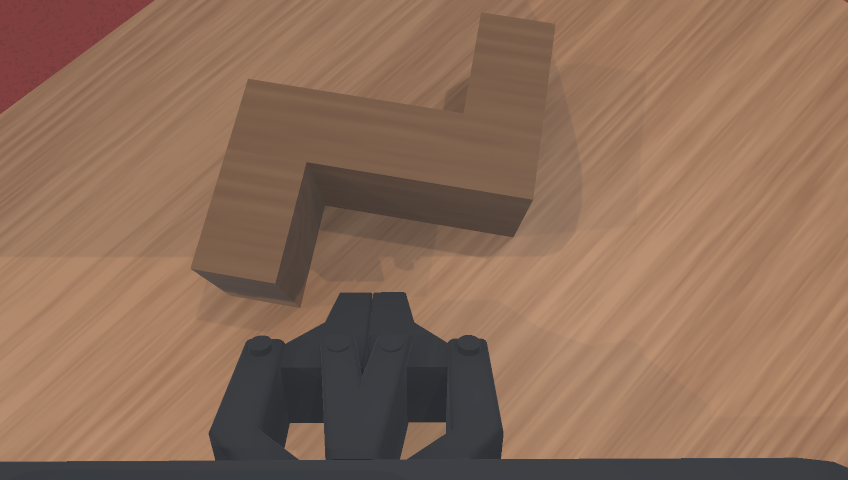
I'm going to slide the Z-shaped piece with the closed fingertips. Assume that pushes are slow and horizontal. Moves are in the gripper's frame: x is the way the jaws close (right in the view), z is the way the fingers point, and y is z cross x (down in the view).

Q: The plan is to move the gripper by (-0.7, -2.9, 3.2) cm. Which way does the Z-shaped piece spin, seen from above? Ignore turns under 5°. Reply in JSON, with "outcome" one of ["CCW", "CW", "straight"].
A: {"outcome": "CW"}
